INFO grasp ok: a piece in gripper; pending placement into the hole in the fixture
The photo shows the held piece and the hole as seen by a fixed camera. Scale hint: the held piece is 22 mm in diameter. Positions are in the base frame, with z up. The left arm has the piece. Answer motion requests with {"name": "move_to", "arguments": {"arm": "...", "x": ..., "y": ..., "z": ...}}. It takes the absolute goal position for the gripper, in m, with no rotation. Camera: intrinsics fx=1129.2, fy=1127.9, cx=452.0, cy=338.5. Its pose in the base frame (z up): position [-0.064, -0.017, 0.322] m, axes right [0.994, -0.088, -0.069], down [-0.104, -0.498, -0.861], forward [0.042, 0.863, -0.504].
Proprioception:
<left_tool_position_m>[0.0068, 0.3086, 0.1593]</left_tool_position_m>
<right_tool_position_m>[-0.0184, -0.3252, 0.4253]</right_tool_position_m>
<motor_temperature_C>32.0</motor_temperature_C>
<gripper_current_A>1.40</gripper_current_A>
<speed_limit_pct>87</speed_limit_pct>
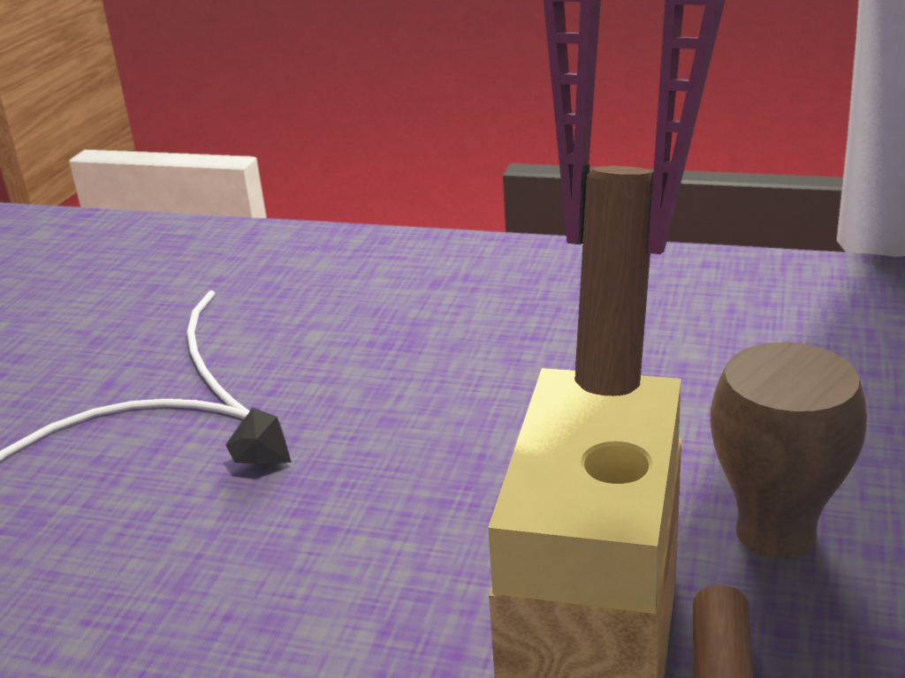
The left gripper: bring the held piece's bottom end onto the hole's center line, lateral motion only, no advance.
{"name": "move_to", "arguments": {"arm": "left", "x": 0.0097, "y": 0.3063, "z": 0.1593}}
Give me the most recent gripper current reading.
1.40 A
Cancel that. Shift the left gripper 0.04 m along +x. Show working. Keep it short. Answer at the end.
Now at [0.0068, 0.3086, 0.1593]
Move by [0.0400, 0.0000, 0.0000]
x: 0.0068 + 0.0400 = 0.0468
y: 0.3086 + 0.0000 = 0.3086
z: 0.1593 + 0.0000 = 0.1593
Answer: {"name": "move_to", "arguments": {"arm": "left", "x": 0.0468, "y": 0.3086, "z": 0.1593}}
